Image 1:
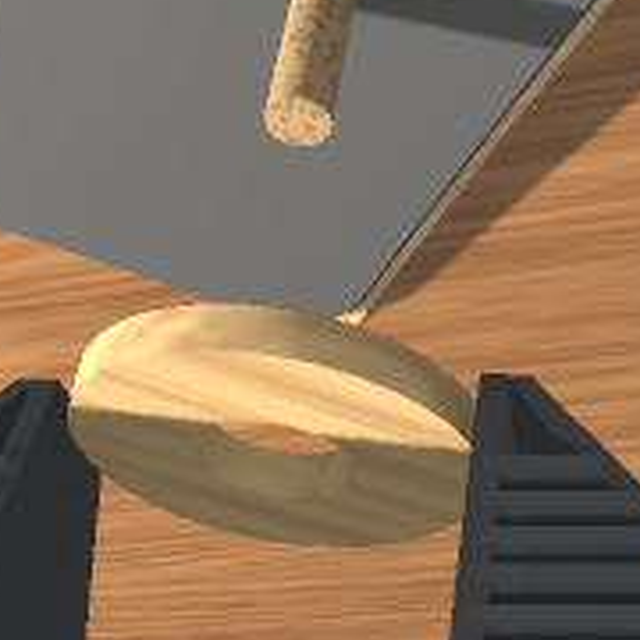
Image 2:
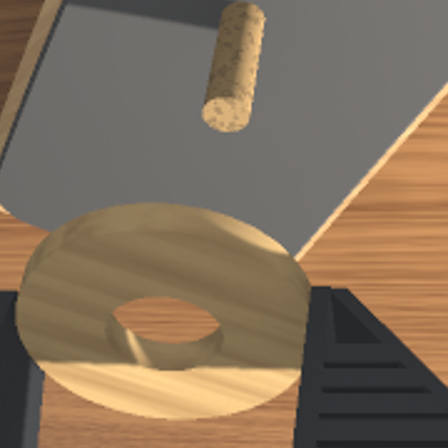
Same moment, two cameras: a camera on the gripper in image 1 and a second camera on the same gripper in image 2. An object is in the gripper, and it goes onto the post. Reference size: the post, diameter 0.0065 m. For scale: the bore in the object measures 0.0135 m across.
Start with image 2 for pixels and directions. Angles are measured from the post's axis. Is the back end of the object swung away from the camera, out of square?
No

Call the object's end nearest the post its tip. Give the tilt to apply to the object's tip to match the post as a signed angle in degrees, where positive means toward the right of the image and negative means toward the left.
+2.0°

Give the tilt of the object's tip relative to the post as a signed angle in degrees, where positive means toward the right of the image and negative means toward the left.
-2.0°
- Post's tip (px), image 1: (298, 122)
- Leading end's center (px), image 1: (282, 415)
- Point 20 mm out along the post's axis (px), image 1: (266, 286)
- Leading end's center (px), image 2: (167, 307)
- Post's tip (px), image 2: (225, 115)
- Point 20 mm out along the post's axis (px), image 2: (207, 229)
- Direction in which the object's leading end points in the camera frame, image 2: [-0.04, -0.78, 0.62]
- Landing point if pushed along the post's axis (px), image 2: (203, 109)
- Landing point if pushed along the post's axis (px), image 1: (330, 130)

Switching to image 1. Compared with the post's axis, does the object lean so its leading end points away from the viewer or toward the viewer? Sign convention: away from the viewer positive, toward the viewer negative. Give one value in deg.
-5.6
